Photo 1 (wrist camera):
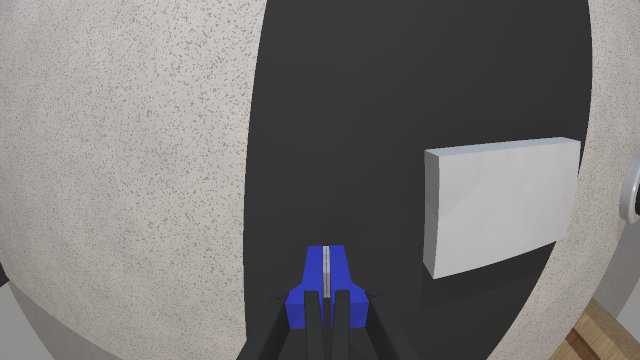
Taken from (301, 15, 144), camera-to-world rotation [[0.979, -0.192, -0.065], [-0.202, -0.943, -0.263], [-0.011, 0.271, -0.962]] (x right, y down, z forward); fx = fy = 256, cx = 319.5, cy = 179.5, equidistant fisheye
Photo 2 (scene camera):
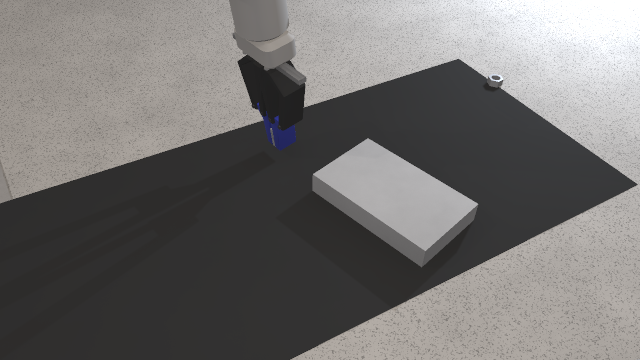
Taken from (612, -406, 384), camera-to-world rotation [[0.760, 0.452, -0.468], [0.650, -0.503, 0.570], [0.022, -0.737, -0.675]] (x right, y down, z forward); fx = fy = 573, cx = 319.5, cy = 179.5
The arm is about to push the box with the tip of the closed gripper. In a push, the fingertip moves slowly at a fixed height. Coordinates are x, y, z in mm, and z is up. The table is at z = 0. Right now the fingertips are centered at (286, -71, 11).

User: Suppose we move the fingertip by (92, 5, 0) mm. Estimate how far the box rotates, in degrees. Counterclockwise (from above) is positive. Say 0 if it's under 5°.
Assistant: 0
